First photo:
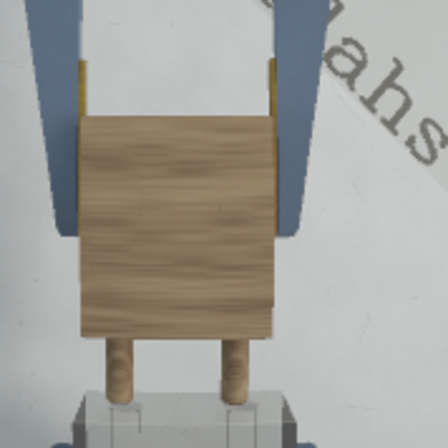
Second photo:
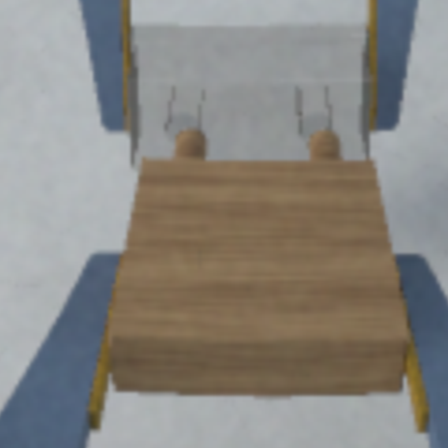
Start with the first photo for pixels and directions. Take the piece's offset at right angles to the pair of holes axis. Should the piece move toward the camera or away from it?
toward
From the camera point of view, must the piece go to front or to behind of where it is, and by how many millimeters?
To front, 2.5 mm
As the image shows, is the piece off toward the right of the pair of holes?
No
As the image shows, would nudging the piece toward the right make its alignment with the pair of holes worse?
No
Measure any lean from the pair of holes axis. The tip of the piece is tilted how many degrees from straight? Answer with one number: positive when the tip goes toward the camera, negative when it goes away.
+1.7°
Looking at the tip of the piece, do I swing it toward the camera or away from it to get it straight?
Away
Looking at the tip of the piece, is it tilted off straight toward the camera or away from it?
Toward
